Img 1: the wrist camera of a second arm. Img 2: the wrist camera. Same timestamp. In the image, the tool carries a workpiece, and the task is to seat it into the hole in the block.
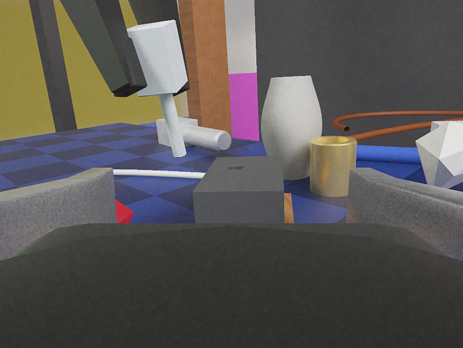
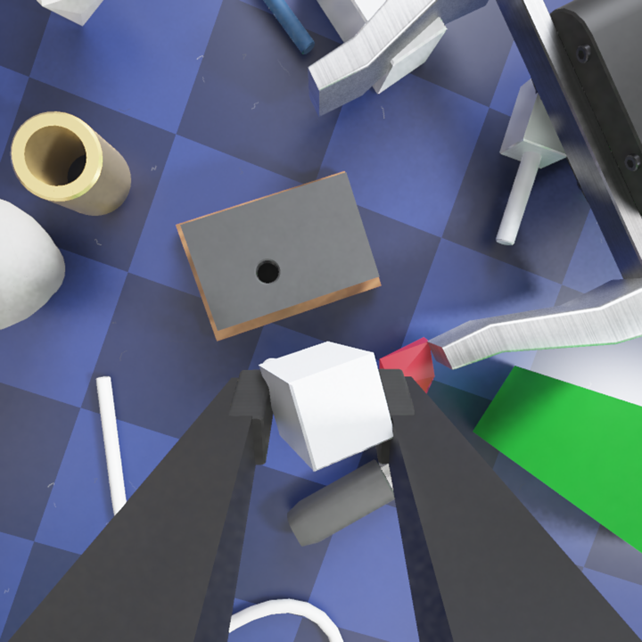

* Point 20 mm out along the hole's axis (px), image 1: (233,123)
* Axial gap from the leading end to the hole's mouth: 4.5 mm
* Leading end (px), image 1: (180,155)
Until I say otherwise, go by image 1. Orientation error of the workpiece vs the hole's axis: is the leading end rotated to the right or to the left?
Right
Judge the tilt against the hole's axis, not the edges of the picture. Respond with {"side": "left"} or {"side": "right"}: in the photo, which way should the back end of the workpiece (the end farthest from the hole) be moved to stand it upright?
{"side": "right"}
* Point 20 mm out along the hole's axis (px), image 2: (266,269)
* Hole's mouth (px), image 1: (235,167)
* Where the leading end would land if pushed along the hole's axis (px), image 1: (181,163)
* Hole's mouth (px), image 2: (267,271)
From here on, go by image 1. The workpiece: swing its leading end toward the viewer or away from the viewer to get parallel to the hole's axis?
Toward
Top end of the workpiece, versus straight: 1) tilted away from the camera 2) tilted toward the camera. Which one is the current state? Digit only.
2
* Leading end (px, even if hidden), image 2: (271,368)
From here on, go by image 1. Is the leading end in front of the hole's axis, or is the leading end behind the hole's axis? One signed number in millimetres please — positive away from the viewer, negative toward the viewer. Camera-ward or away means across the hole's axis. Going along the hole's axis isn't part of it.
14.2
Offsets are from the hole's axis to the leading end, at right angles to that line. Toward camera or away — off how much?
14.2 mm away from the camera.
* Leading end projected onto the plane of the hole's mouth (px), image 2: (271,366)
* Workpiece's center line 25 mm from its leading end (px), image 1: (168,106)
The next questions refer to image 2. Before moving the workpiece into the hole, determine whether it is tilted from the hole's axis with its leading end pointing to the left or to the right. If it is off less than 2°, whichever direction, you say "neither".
Left
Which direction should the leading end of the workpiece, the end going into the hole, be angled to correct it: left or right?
right
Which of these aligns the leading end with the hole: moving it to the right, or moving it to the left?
Left
